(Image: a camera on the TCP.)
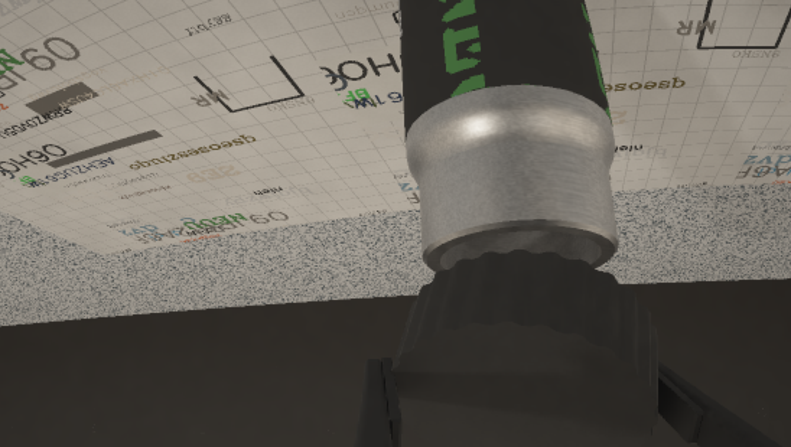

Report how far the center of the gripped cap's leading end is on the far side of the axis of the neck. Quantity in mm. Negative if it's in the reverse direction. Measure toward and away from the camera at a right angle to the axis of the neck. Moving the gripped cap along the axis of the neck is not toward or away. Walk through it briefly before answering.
Leading end at (531, 344), neck at (521, 258)
Gap along the axis ≈ 16.1 mm
Pushed straight on, it lands at (525, 253)
Its miss has a component of 4.6 px closer to the camera
Scale that way ≈ 1.67 px/mm
Offset = 4.6 / 1.67 = 2.8 mm
Answer: -2.8

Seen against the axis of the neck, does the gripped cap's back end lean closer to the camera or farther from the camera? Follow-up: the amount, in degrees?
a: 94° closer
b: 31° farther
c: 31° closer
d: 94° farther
c

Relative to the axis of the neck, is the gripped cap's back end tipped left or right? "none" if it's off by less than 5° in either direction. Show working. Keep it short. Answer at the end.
Leading end at (531, 344)
10 mm back along its center line: (524, 392)
If it were straight, that would be at (534, 403)
The difference has a component of 9.3 px left
At about 6.02 px/mm, that's 9.3 / 6.02 = 1.5 mm
Its back end leans asin(1.5 / 10) = 9° that way, so its leading end points right
Answer: Left
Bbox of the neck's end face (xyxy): [426, 225, 615, 283]
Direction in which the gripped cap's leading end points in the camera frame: [0.29, -0.77, 0.58]
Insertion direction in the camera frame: [0.00, -0.99, 0.17]
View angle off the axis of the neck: 73°
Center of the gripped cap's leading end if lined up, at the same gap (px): (526, 347)
